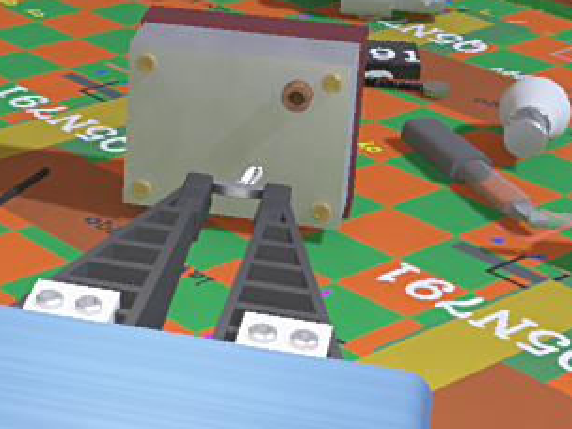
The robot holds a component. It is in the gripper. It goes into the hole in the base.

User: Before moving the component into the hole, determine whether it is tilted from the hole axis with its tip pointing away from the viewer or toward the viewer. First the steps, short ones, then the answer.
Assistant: Tip at (255, 174)
30 mm back along its center line: (238, 189)
If it were straight, that would be at (236, 219)
The difference has a component of 26.7 px toward the viewer
At about 3.78 px/mm, that's 26.7 / 3.78 = 7.1 mm
Its back end leans asin(7.1 / 30) = 14° that way, so its tip points away from the viewer
Answer: away
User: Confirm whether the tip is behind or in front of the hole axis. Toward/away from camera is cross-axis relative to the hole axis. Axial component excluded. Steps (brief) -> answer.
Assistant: Tip at (255, 174), hole at (296, 98)
Gap along the axis ≈ 54.8 mm
Pushed straight in, it lands at (284, 103)
Its miss has a component of 8.9 px away from the viewer
Scale that way ≈ 3.28 px/mm
Offset = 8.9 / 3.28 = 2.7 mm
Answer: behind
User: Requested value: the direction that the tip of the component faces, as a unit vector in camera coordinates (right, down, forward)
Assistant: [0.27, -0.08, 0.96]
